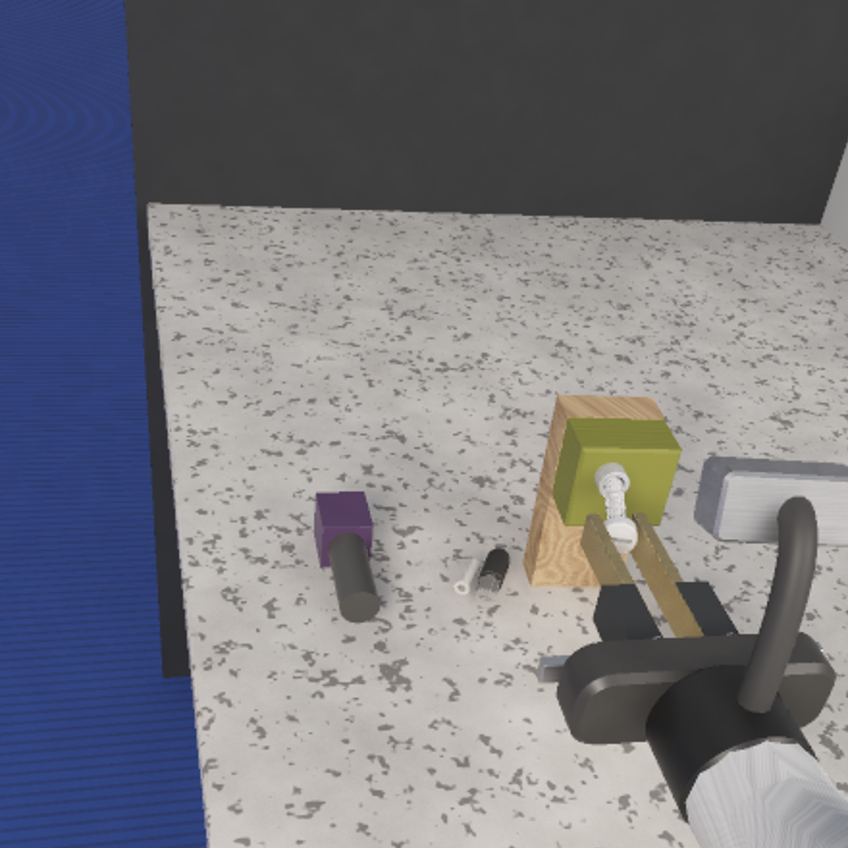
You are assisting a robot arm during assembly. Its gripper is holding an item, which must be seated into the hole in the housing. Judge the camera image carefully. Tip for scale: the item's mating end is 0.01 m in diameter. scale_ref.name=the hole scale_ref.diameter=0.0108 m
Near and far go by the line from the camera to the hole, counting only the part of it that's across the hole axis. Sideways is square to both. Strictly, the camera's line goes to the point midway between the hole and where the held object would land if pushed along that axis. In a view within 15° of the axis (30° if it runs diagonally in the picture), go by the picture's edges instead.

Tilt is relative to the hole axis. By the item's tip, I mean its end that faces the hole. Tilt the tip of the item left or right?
Left
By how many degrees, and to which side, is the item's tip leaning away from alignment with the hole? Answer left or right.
10 degrees, right
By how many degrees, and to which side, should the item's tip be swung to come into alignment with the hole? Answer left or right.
10 degrees, left
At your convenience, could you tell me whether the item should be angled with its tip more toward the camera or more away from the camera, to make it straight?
Toward
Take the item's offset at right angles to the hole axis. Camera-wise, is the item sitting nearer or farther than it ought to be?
nearer
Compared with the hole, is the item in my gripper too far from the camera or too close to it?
It's too close to the camera.
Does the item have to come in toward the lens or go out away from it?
out
